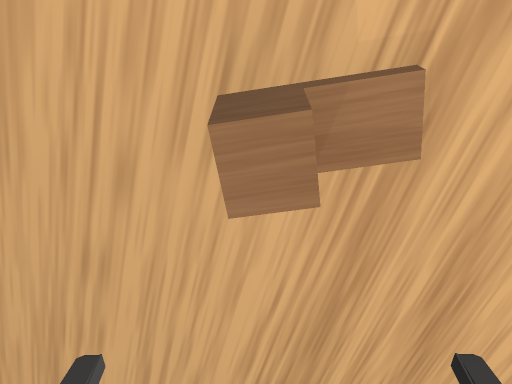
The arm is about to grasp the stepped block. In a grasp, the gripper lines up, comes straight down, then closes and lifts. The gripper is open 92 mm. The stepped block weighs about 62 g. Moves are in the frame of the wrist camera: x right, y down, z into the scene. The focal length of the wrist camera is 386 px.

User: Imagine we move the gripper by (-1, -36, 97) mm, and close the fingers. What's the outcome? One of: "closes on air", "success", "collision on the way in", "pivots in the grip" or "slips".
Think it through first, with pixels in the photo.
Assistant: Open fingertips: (175, 209) and (353, 208)
Their height above the table: 16 mm
Way in: clear.
Between the pads: nothing. They close 9 mm to the side of it.
Answer: closes on air
